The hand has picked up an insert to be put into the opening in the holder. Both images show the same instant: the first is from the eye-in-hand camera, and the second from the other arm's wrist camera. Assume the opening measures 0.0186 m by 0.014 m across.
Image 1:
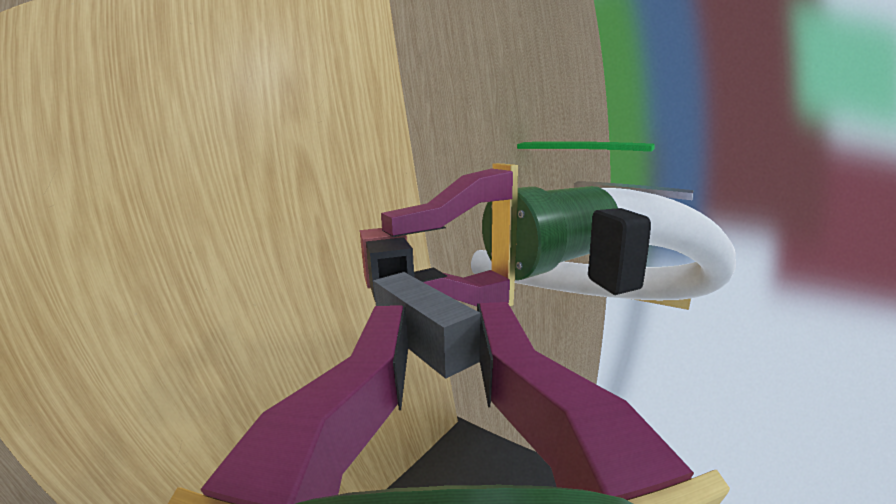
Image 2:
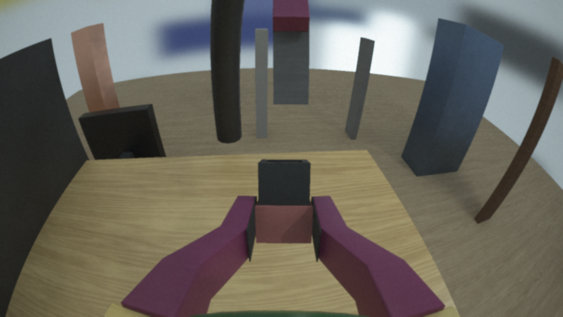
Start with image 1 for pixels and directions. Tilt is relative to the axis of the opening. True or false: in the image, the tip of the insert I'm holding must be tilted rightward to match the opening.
True
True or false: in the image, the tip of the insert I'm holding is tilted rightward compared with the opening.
False
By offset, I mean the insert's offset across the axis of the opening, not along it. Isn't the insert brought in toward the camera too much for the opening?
Yes
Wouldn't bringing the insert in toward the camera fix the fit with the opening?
No
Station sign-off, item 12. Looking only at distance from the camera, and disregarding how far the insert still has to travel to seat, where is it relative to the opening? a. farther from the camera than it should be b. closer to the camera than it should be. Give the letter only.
b
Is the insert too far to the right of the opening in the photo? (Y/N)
N
